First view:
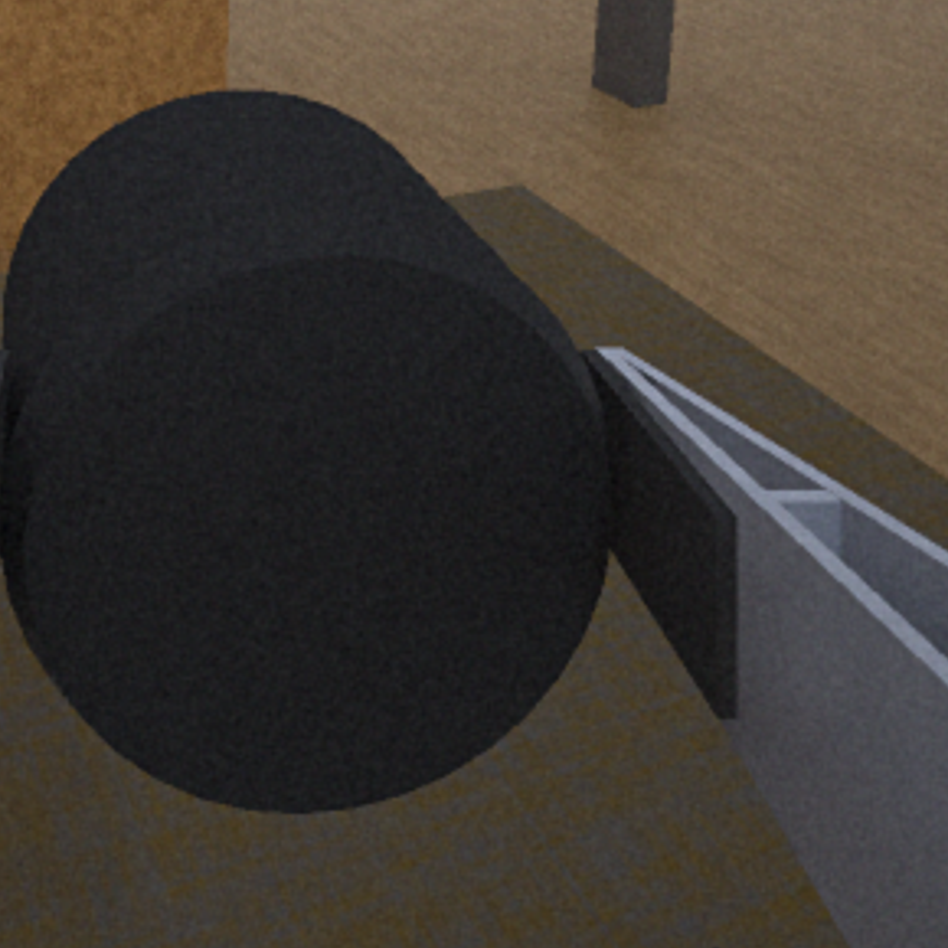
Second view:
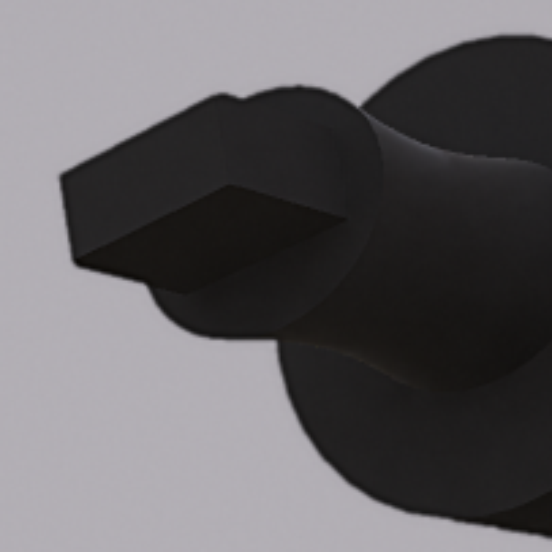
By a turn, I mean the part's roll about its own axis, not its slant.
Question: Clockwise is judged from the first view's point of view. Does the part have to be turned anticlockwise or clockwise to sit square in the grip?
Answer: anticlockwise
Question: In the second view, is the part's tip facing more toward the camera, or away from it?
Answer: toward
